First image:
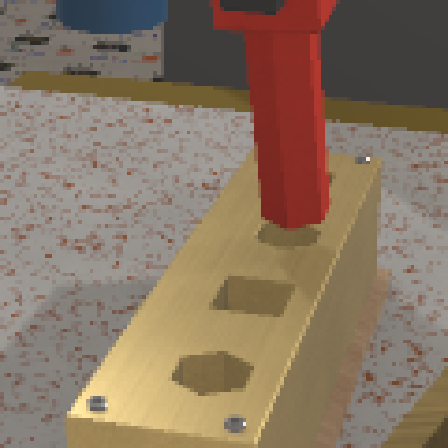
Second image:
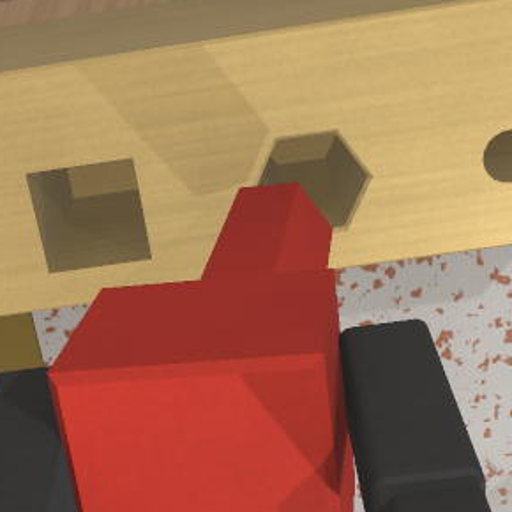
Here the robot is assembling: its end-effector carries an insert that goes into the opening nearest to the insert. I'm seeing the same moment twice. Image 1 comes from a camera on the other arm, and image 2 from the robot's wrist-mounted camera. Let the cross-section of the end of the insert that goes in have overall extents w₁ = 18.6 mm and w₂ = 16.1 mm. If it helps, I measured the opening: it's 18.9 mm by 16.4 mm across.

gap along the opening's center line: 9.8 mm
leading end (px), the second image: (274, 234)
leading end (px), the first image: (296, 212)
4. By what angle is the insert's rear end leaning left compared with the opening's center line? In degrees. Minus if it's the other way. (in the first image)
6
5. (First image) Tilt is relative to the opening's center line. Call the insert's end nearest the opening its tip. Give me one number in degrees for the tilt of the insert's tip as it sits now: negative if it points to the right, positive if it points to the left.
-6°
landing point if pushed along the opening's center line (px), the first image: (295, 245)
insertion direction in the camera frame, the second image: [0.00, -0.47, 0.88]
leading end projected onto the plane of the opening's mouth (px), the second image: (271, 212)
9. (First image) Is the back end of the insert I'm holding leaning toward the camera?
Yes.
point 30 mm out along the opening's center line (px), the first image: (290, 129)
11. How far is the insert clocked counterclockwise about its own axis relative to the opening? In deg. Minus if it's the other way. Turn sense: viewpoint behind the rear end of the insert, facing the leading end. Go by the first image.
0
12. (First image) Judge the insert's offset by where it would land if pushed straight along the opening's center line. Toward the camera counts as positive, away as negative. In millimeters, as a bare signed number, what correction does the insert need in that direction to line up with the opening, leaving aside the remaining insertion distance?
-7.7
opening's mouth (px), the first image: (287, 233)
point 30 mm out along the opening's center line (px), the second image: (326, 253)
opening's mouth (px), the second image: (311, 185)
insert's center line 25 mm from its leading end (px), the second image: (258, 288)
